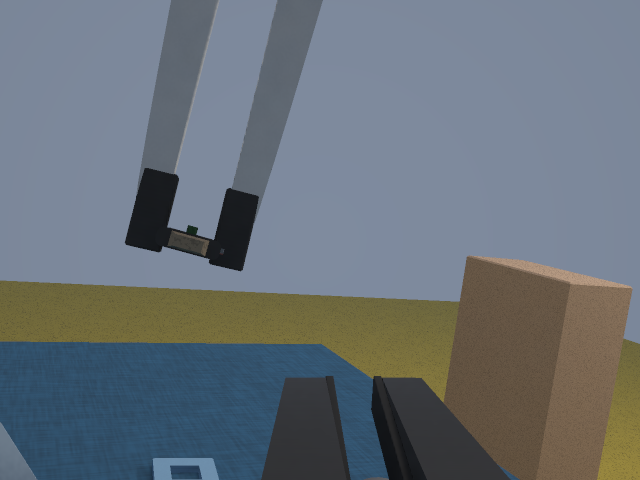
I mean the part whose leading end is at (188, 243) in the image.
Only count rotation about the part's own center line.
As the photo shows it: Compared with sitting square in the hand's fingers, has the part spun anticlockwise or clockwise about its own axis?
Clockwise
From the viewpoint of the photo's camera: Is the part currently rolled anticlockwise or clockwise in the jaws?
Clockwise
